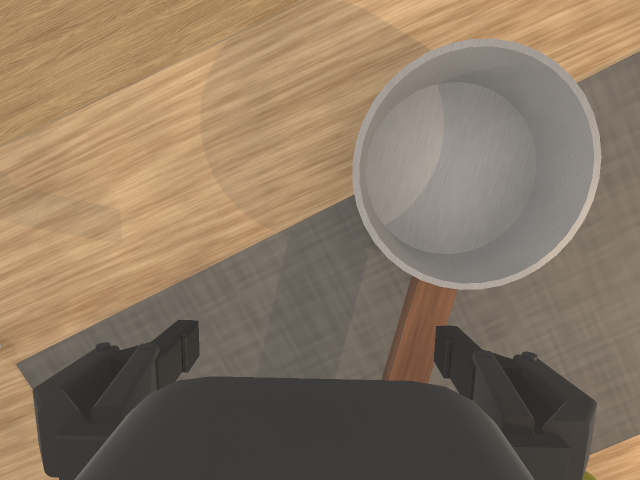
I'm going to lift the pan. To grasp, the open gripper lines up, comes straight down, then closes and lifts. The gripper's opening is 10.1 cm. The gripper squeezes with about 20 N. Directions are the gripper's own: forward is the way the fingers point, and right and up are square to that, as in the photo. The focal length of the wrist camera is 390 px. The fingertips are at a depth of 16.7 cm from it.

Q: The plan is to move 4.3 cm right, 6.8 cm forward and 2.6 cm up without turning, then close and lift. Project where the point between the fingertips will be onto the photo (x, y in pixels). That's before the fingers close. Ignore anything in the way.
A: (392, 252)

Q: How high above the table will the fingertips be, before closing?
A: 1.8 cm

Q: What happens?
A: A finger hits the pan on the way in.
